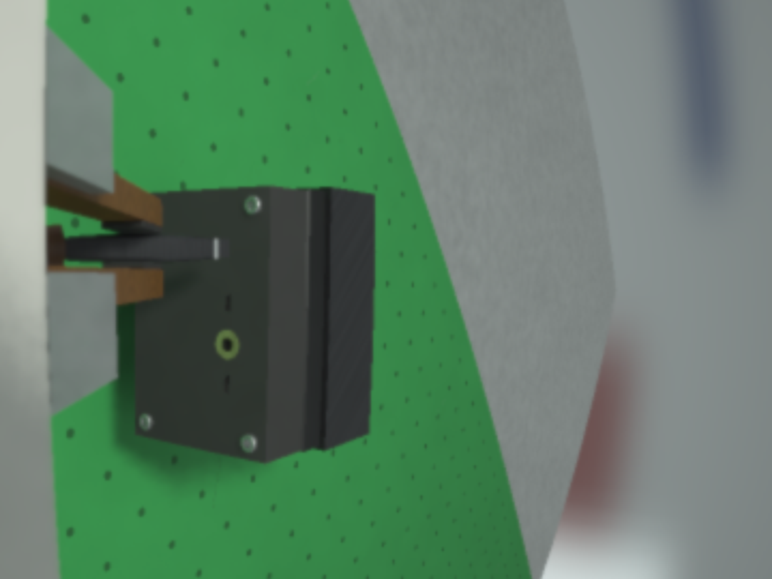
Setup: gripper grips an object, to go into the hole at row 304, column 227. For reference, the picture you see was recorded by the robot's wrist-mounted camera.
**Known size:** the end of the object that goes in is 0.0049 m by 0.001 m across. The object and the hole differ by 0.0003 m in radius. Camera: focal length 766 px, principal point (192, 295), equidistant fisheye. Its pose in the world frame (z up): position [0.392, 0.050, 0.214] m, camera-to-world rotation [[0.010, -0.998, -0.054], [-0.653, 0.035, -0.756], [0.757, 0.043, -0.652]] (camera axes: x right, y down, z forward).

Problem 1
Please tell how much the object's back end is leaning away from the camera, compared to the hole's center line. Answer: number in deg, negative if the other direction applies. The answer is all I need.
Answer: 13

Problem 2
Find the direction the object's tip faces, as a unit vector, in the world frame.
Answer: [0.01, -0.97, 0.23]

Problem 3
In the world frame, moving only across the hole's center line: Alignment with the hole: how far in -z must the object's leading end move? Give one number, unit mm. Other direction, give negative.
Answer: 11.2

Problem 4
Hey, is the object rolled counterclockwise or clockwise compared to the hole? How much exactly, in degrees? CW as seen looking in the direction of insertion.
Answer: Hard to tell from this view: probably between 3° clockwise and 35° counterclockwise. A closer look or another angle would help.

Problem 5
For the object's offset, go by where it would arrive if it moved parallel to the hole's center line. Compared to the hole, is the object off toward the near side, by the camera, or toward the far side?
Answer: Toward the near side, 11.9 mm.

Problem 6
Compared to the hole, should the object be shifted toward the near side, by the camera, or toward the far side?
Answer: Toward the far side, 11.9 mm.
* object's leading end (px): (228, 248)
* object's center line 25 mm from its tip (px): (150, 248)
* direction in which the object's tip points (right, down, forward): [0.81, -0.03, 0.59]
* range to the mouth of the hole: 22.5 cm
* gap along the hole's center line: 14.3 mm
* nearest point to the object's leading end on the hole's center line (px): (196, 306)
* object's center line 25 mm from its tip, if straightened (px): (165, 247)
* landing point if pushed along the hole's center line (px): (259, 249)
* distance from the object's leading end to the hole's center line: 19.6 mm
